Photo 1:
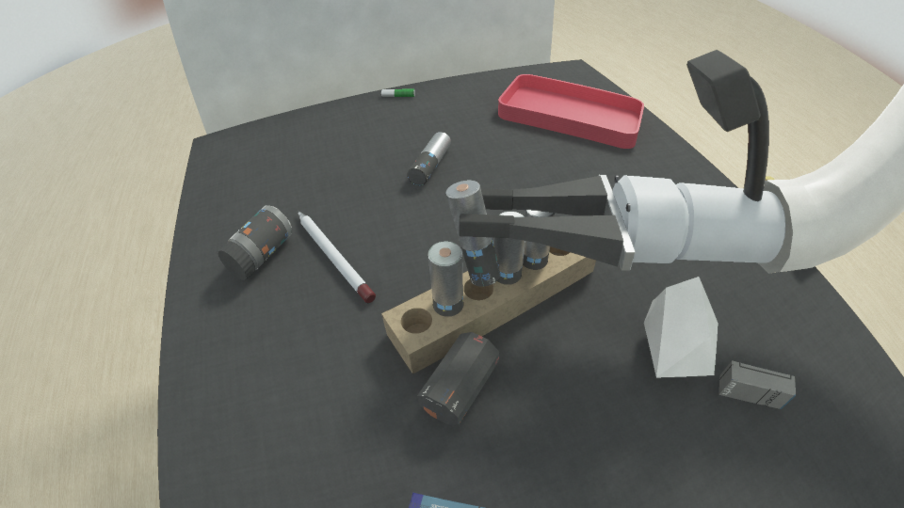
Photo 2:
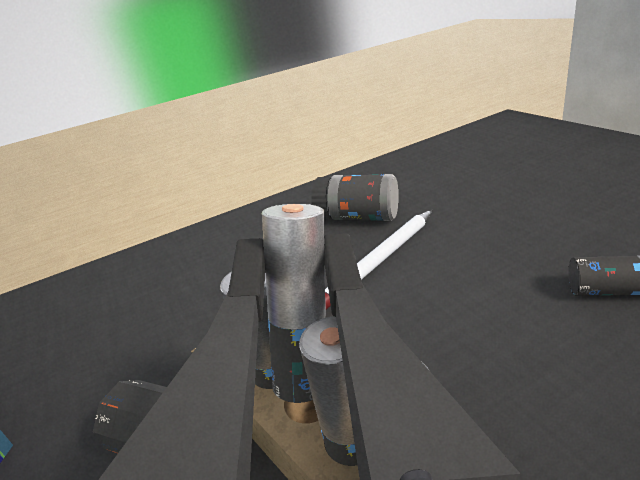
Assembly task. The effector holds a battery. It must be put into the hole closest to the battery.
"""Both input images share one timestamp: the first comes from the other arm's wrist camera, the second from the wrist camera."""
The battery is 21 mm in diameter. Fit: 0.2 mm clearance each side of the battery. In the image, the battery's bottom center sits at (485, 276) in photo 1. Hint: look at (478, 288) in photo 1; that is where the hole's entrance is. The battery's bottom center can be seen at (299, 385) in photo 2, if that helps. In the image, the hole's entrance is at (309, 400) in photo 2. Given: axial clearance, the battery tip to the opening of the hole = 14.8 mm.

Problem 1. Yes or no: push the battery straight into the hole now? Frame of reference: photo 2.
No. Swing the battery's tail end 11° to the left and 11° toward the viewer, pivoting on its bottom. Move the battery 0.002 m to the right and 0.004 m away from the viewer. Then guide it straight in.
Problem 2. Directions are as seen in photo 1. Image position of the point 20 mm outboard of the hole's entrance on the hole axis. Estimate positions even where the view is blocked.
(478, 269)
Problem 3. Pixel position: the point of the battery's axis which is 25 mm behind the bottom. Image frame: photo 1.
(478, 247)
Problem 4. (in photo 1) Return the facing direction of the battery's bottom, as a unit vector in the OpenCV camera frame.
[0.24, 0.78, 0.57]
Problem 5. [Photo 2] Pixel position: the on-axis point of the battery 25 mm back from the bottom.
(297, 328)
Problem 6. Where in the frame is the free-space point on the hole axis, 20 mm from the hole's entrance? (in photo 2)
(300, 366)
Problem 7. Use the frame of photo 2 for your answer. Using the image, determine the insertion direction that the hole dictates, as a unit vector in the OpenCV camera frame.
[0.16, 0.84, 0.51]
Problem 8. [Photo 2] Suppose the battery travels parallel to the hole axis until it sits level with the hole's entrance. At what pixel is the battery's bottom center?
(306, 410)
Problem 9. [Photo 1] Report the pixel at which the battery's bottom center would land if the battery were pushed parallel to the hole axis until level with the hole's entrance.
(484, 290)
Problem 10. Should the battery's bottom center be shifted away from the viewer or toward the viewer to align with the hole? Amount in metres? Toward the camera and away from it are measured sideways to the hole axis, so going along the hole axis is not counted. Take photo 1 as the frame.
0.002 m away
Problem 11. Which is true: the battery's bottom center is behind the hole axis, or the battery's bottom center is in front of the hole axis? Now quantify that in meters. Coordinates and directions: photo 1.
0.002 m in front
